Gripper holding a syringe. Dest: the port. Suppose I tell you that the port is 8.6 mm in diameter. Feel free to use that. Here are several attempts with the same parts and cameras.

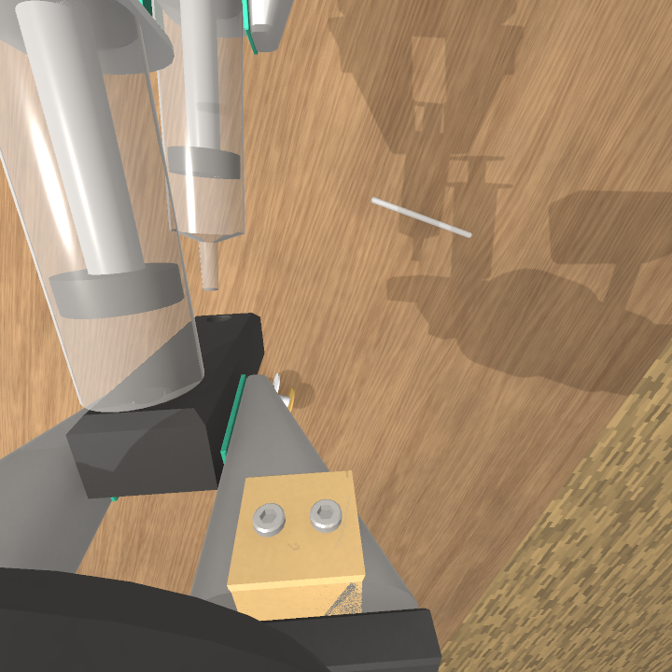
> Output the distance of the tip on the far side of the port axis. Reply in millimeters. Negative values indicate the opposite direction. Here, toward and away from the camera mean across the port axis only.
-3.9

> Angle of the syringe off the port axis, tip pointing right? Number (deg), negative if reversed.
-7

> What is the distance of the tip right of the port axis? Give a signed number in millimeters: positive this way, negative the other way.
-1.1

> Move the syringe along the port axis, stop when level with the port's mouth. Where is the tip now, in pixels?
[215, 321]

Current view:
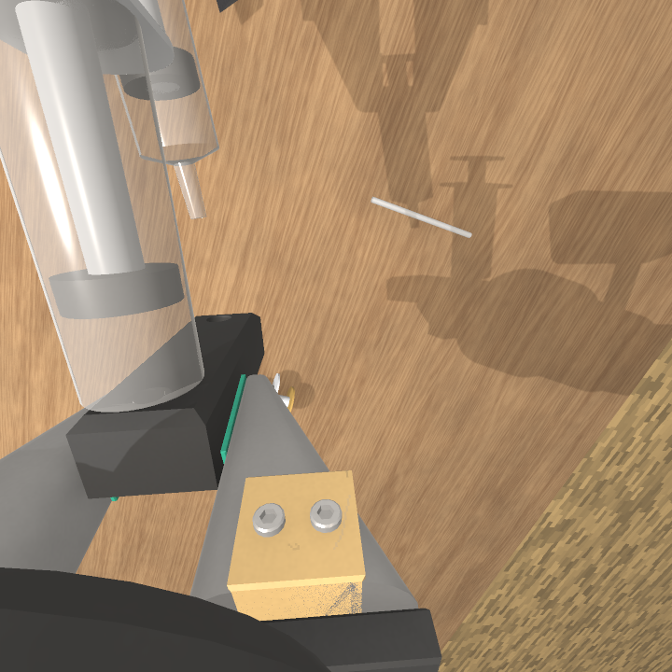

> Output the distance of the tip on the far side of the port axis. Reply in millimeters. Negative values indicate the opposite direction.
-3.5

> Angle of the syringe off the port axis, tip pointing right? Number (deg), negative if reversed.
+6

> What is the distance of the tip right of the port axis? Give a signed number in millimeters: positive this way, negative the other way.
-1.2

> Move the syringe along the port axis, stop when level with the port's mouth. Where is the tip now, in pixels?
[215, 321]

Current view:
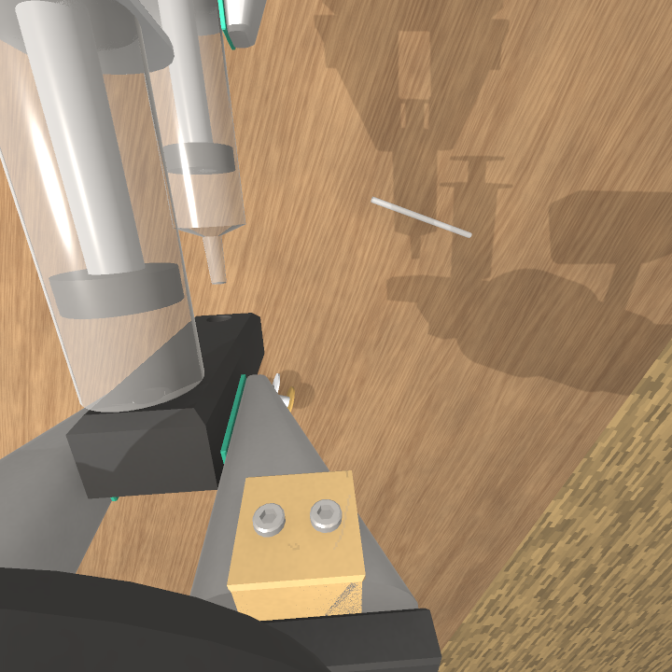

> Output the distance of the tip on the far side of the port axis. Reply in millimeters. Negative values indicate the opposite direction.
-1.2

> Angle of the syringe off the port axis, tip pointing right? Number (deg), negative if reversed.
0

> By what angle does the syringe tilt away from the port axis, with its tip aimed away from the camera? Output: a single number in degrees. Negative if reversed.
0

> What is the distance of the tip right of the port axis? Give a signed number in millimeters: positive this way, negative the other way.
+1.9

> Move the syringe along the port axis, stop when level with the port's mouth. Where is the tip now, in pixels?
[224, 318]

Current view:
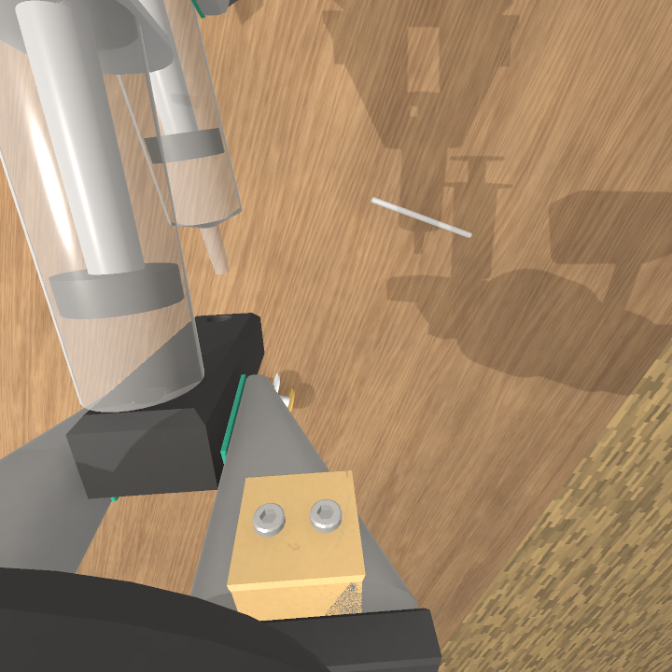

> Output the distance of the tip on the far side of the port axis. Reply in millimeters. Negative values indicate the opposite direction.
-1.5

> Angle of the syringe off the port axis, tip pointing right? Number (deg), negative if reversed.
+8

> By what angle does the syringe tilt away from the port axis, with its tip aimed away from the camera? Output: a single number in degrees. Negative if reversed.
+11

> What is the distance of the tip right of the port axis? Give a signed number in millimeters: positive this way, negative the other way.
+3.5

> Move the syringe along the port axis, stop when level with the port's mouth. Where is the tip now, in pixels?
[229, 318]

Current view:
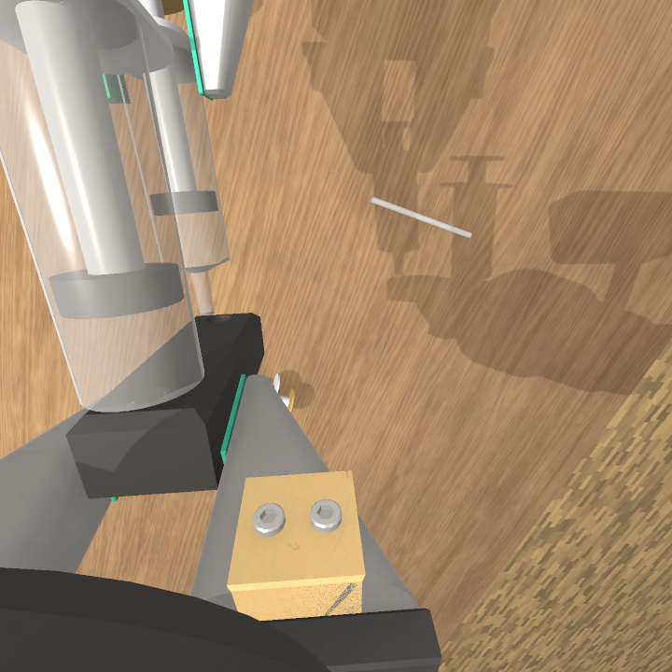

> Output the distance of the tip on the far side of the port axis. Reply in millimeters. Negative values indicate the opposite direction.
+6.3

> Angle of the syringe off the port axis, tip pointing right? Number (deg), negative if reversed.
+2

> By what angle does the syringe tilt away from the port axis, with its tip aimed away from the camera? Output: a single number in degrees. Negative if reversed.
0

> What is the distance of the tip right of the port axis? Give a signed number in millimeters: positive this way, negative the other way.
-3.5

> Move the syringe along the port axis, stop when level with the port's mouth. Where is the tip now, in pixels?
[207, 315]

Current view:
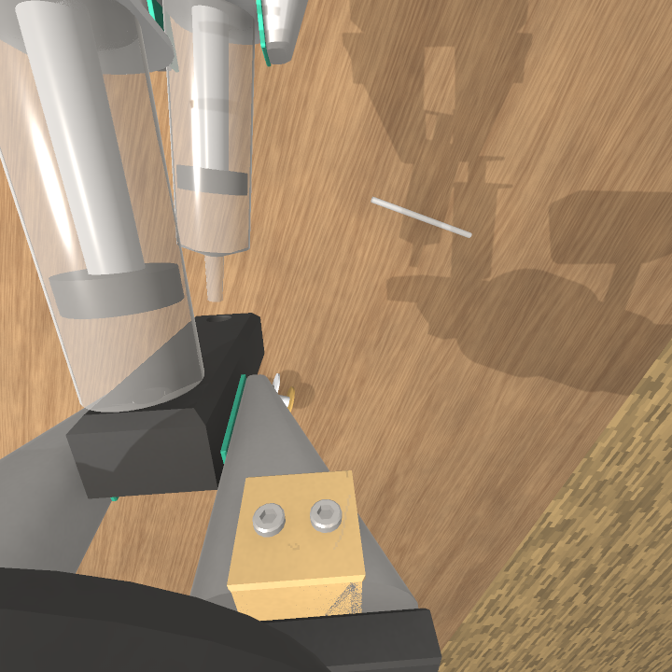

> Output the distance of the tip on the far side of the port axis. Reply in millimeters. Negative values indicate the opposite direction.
-1.3

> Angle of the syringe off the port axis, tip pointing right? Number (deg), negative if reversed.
-8

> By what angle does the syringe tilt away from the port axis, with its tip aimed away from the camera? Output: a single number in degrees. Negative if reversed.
+7

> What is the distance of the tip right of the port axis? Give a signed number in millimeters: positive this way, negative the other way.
-0.3

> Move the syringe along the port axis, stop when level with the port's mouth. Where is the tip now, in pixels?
[218, 319]

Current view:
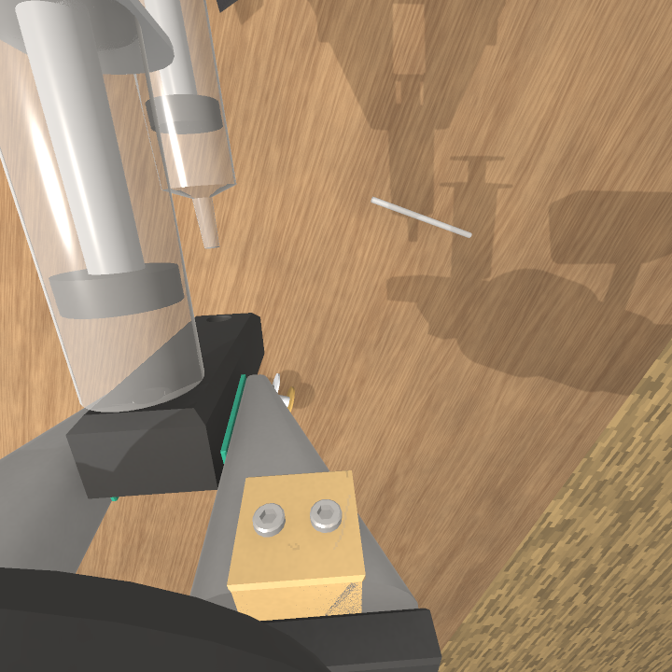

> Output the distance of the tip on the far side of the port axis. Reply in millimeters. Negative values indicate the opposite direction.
+0.2

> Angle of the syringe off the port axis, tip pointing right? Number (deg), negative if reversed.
+3

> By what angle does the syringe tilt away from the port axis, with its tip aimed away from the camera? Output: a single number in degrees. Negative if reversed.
+2

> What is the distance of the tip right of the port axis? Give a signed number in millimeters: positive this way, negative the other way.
+1.4

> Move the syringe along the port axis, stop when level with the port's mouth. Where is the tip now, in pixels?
[223, 317]

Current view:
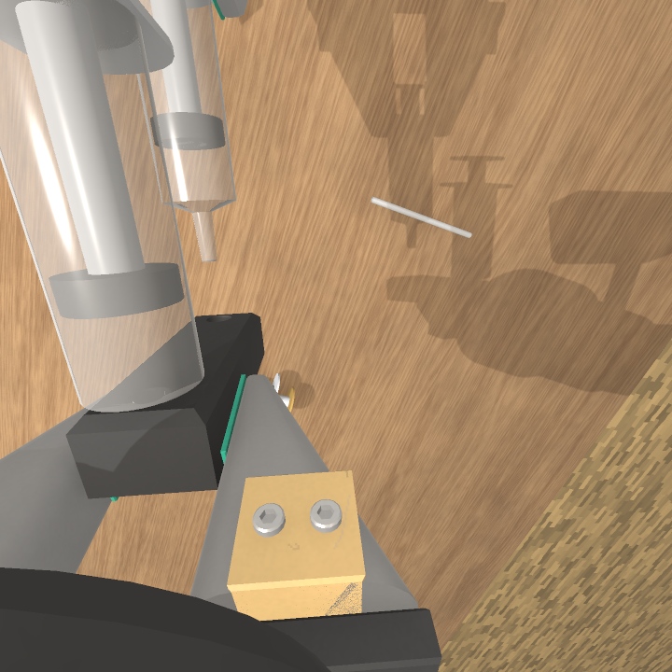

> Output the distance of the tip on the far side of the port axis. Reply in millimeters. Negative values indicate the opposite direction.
0.0

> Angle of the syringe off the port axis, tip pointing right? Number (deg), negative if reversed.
0

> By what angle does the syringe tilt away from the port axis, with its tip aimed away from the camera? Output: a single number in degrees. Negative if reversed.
0

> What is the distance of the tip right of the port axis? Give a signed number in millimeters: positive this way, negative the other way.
0.0

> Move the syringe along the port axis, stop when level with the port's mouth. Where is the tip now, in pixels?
[218, 318]
